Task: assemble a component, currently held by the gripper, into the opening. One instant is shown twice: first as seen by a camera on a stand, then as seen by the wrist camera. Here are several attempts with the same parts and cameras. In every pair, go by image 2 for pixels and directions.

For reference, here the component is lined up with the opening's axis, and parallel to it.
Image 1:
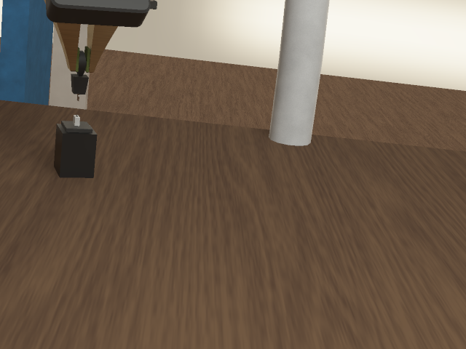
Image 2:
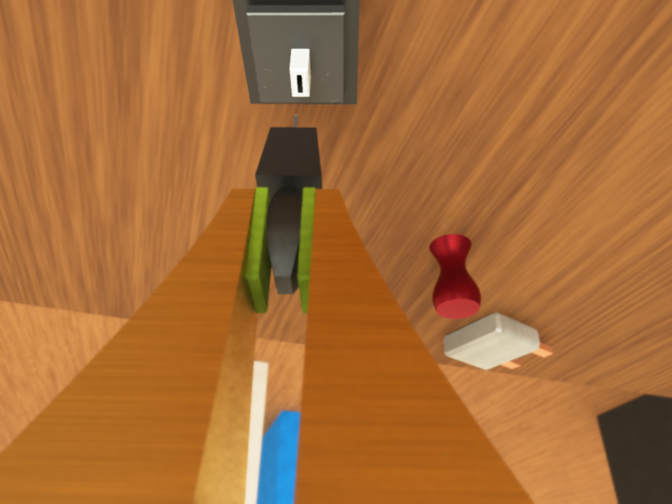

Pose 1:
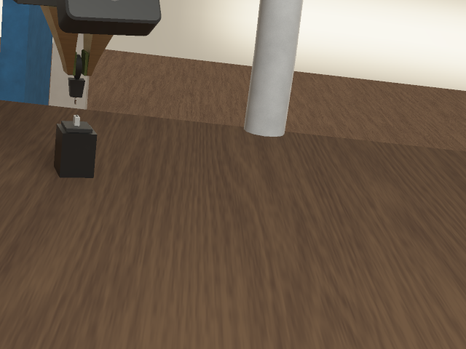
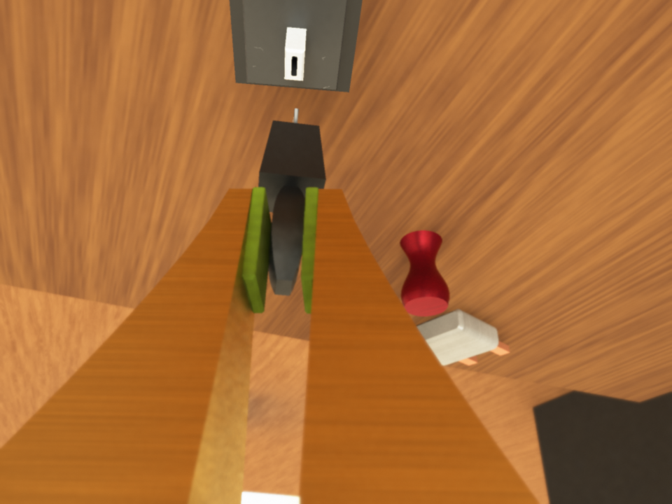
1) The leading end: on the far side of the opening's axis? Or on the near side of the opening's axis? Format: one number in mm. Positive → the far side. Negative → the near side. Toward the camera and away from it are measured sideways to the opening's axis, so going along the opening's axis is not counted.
5.3
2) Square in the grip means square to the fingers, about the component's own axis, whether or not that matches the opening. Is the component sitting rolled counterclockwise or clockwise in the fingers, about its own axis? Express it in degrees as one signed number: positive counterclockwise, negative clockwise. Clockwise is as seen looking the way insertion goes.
-9.3

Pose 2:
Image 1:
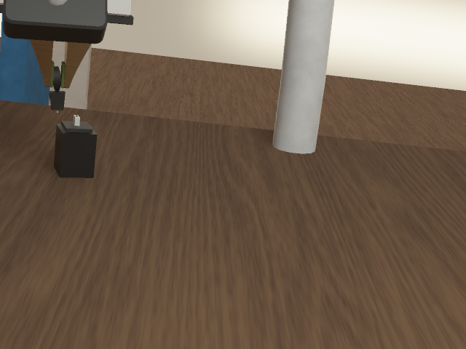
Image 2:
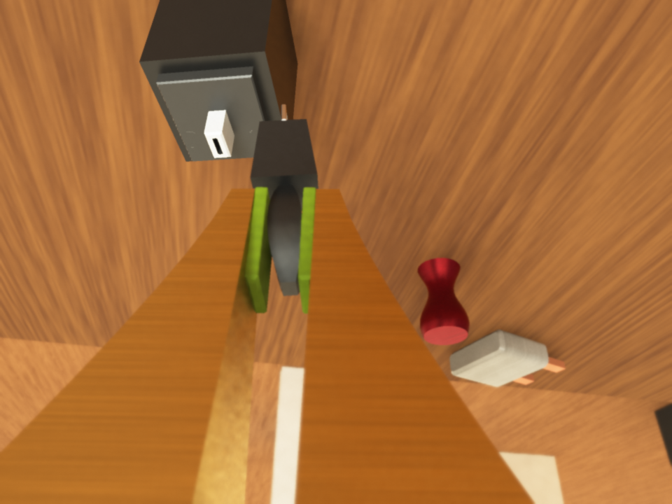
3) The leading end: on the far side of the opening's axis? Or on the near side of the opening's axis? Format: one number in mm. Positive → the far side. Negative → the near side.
-13.0
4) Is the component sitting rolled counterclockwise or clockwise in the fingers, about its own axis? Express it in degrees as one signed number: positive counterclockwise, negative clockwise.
-0.3
